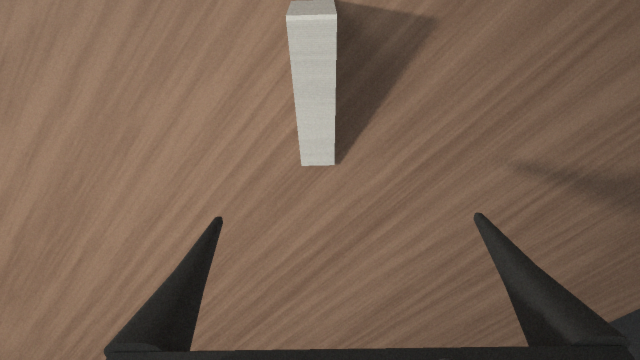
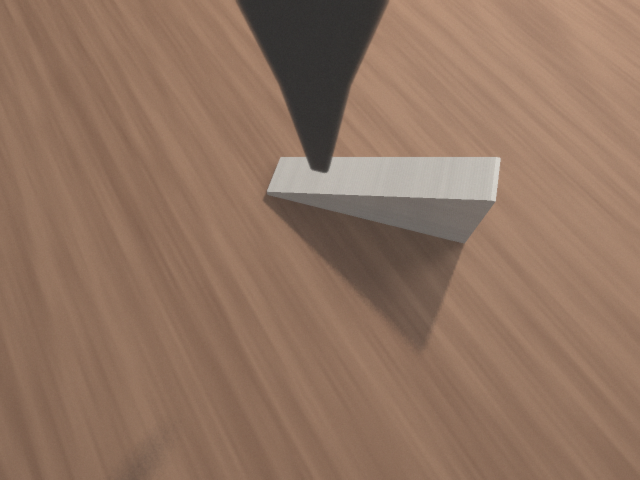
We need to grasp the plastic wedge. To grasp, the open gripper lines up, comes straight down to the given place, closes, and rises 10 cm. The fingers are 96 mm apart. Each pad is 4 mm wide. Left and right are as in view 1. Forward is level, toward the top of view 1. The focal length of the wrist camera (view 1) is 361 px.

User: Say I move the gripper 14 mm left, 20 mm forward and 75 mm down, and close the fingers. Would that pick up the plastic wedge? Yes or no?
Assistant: No
